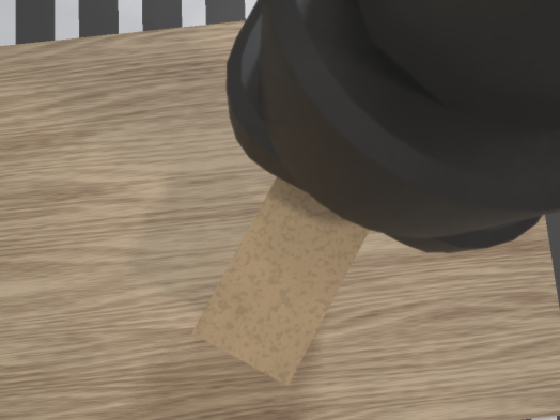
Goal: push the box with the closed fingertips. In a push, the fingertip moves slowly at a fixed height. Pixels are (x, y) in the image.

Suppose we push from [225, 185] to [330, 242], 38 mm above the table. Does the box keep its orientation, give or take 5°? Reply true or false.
false
